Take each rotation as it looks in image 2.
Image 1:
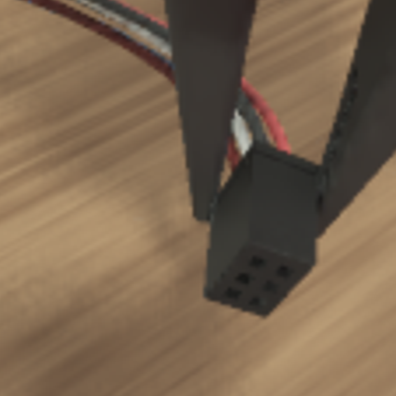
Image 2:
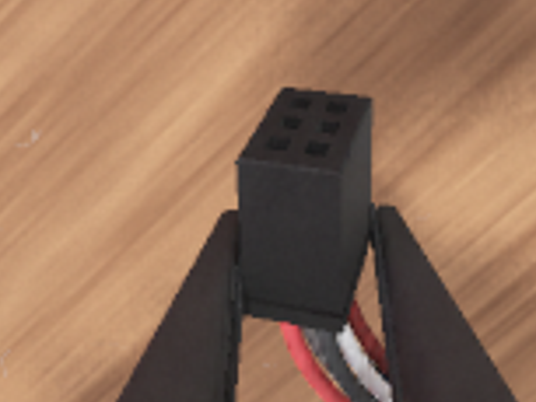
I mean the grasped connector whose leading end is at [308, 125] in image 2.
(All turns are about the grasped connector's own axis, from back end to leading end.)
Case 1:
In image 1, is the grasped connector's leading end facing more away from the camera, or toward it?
Toward
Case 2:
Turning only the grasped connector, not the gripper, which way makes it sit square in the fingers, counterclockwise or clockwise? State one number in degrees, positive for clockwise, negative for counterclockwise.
-16
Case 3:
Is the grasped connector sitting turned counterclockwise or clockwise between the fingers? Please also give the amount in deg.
Clockwise, 16 deg
